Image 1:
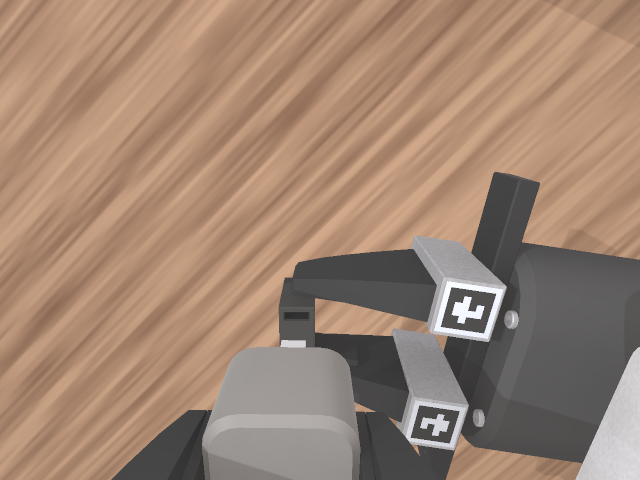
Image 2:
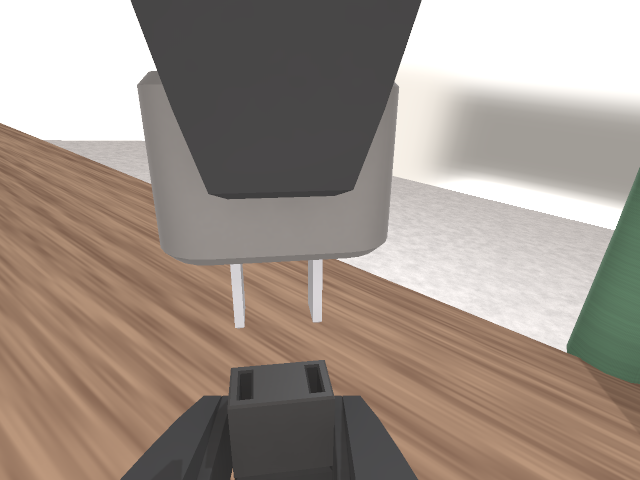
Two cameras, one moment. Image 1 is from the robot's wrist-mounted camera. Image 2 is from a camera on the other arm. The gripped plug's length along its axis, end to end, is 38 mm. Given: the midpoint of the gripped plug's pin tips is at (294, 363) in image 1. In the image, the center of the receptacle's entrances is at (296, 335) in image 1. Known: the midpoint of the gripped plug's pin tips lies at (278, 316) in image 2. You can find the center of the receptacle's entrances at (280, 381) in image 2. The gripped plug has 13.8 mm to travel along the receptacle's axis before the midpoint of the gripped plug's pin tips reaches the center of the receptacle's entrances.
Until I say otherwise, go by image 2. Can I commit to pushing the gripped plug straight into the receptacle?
Yes. It's lined up and straight, so guide it straight in.
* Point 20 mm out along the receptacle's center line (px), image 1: (292, 377)
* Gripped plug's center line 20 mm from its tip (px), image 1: (288, 418)
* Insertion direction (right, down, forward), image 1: [0.01, -0.29, 0.96]
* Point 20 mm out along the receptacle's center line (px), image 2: (277, 284)
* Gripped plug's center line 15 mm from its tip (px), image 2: (275, 234)
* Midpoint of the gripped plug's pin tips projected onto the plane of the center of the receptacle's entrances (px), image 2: (280, 380)
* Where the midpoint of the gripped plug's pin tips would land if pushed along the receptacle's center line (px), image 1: (296, 335)
